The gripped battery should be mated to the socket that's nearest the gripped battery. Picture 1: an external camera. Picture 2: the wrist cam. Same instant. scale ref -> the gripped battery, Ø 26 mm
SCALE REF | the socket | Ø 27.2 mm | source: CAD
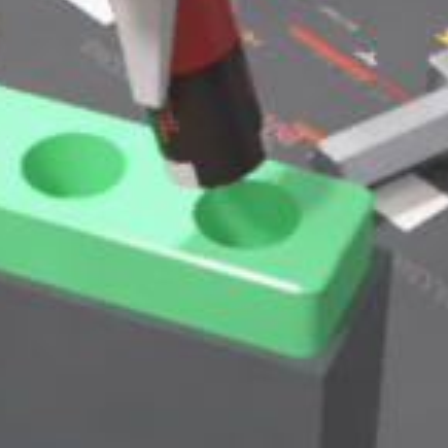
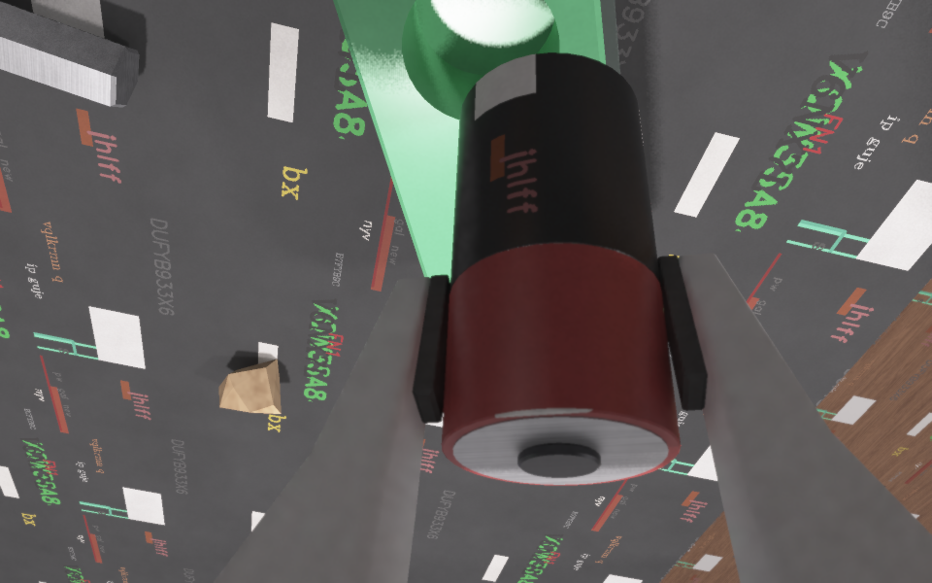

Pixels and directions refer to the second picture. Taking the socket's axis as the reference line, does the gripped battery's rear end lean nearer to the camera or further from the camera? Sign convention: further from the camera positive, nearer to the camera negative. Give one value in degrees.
18
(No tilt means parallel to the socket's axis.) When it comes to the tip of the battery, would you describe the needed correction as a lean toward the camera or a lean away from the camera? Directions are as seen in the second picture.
Away
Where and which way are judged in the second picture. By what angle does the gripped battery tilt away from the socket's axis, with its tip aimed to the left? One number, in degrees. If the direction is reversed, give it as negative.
2
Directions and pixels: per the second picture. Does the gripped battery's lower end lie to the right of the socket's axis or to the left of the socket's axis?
right
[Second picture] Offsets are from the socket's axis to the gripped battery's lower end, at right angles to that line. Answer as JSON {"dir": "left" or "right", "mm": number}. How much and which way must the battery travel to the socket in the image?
{"dir": "left", "mm": 11}
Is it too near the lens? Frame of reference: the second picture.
No
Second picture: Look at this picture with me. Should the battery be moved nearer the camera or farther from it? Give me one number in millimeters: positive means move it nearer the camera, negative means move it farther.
+1 mm
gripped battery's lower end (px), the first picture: (219, 161)
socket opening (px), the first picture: (246, 213)
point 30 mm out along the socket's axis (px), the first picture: (248, 116)
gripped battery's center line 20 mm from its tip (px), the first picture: (196, 87)
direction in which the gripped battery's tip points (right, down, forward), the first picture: [0.25, 0.76, 0.60]
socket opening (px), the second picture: (480, 51)
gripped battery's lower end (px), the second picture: (547, 121)
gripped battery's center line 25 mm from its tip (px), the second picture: (552, 264)
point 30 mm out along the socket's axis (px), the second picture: (469, 137)
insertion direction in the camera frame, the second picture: [0.07, -0.66, 0.75]
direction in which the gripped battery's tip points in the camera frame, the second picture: [0.04, -0.86, 0.51]
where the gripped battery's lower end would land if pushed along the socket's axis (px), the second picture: (545, 56)
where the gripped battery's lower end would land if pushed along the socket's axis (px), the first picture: (218, 236)
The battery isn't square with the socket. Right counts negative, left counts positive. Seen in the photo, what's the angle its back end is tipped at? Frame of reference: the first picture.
16°
